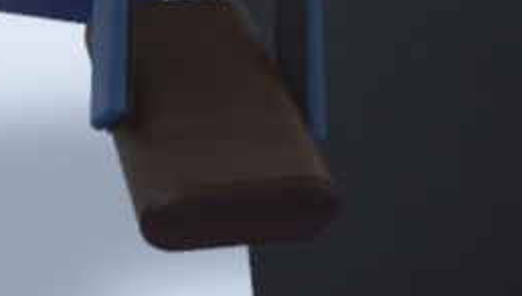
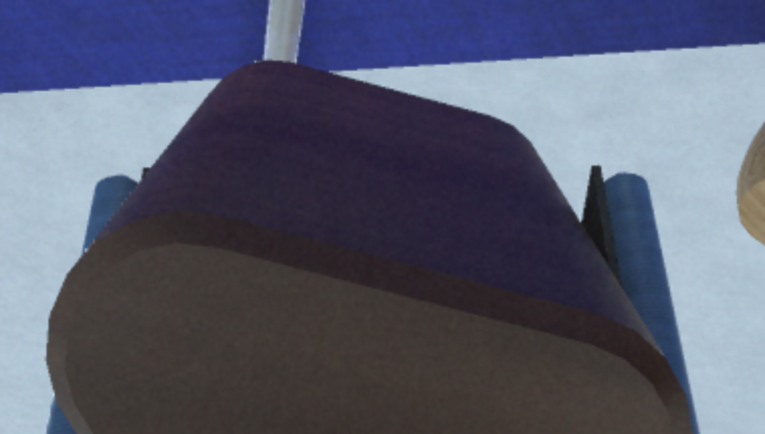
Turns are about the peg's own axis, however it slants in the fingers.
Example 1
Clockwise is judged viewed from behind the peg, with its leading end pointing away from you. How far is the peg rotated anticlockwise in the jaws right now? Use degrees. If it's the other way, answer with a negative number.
-15
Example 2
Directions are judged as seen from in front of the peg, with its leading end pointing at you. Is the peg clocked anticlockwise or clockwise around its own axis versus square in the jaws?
anticlockwise
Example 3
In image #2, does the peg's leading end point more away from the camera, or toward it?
away
